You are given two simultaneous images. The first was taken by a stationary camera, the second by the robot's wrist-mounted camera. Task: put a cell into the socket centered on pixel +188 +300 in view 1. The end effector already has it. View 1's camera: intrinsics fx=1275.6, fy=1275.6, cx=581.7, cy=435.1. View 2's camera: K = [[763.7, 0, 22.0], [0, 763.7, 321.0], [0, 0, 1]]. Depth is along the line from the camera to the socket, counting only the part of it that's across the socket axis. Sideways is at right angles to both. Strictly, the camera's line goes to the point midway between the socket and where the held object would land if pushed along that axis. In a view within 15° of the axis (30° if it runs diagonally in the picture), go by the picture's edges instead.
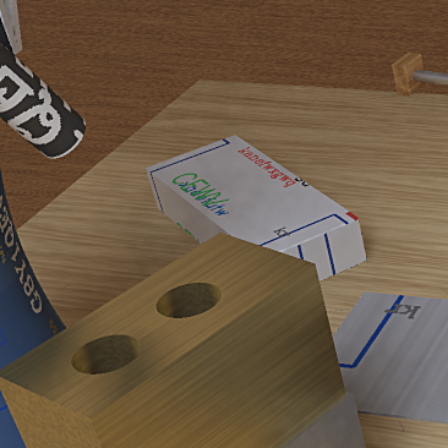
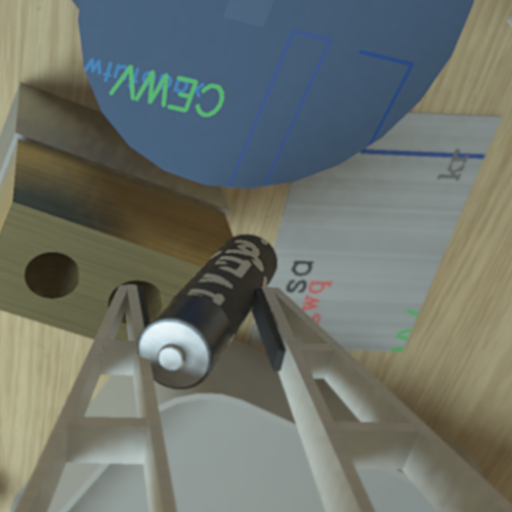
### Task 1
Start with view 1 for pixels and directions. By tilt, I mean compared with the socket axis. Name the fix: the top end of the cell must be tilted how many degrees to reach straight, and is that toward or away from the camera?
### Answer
15 degrees away from the camera
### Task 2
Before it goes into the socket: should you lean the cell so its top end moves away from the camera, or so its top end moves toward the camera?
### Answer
away
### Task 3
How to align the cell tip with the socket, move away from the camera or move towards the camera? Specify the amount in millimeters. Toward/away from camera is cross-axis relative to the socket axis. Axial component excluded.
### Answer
Towards, 29 mm
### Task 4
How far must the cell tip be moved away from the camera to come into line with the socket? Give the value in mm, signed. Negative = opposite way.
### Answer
-29
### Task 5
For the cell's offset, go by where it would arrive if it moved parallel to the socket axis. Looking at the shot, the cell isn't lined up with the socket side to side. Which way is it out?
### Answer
Left
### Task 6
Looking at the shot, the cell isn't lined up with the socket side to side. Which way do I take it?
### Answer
Right
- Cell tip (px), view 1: (65, 137)
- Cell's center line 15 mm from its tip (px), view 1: (8, 88)
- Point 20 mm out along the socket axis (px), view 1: (160, 209)
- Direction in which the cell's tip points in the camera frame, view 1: [0.36, 0.42, 0.83]
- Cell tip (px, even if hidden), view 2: (248, 261)
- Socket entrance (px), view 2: (135, 303)
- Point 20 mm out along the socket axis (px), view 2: (144, 358)
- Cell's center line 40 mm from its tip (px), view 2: (182, 344)
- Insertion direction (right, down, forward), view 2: [0.03, -0.60, 0.80]
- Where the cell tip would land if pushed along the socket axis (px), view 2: (222, 195)
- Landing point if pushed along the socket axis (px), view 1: (105, 250)
